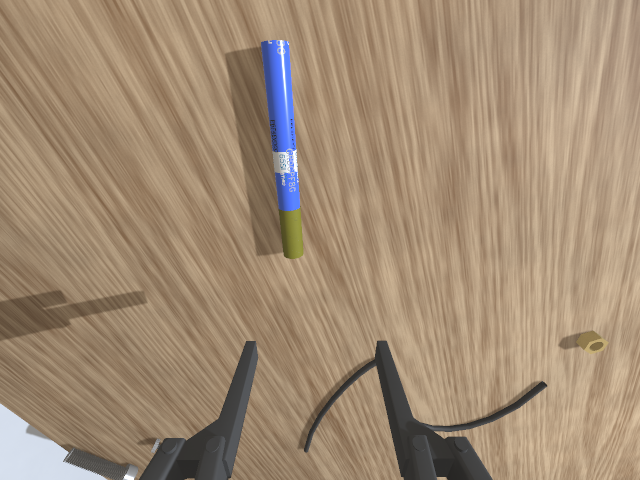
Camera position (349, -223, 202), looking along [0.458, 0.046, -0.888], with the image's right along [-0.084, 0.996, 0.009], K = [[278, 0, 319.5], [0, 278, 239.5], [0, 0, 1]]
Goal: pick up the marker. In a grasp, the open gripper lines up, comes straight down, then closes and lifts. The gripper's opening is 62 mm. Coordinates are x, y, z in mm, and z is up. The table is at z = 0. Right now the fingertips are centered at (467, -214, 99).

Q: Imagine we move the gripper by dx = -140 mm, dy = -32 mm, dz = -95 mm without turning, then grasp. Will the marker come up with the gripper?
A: Yes.
